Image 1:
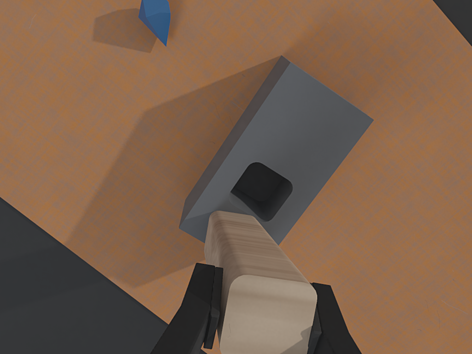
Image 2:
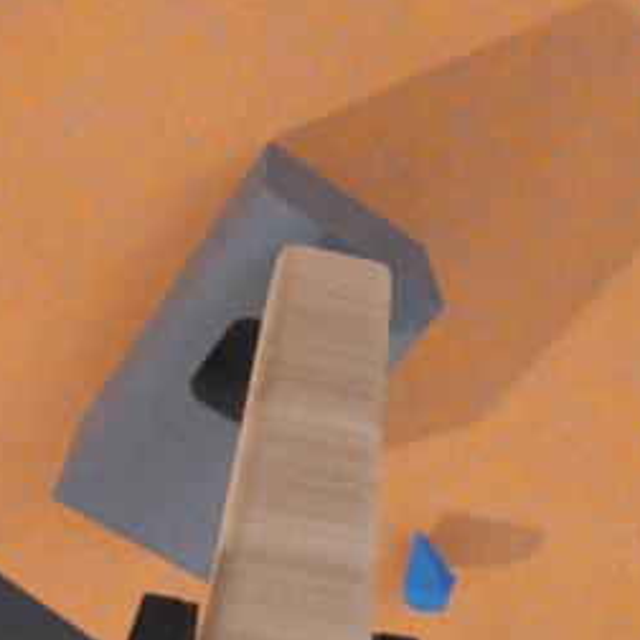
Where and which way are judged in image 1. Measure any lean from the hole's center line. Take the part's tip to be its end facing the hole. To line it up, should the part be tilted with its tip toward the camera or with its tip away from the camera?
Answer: Tilt it 14° with its tip toward the camera.
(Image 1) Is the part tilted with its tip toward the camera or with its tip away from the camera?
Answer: It's tilted 14° with its tip away from the camera.
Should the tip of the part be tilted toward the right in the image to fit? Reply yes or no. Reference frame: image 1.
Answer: yes
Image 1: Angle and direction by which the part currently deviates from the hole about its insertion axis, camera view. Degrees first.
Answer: 23° counterclockwise
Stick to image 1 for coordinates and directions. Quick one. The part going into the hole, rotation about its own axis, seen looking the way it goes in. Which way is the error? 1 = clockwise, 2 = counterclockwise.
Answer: 2
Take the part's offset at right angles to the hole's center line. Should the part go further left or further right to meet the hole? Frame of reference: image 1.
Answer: right
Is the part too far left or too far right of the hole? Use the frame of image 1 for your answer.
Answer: left
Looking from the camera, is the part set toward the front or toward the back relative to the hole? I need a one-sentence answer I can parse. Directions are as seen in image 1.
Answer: It is set toward the back.
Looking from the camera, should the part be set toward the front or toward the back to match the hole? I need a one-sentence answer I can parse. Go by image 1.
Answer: It should be set toward the front.
